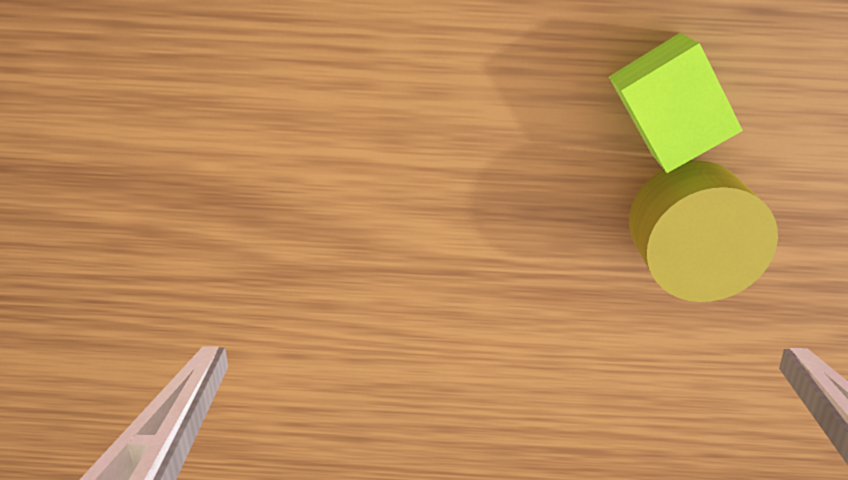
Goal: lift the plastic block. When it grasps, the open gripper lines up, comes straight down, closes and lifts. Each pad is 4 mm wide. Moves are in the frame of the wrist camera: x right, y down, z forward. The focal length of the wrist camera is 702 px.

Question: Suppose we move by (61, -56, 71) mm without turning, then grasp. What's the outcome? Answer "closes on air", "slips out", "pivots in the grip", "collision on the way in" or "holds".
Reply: holds
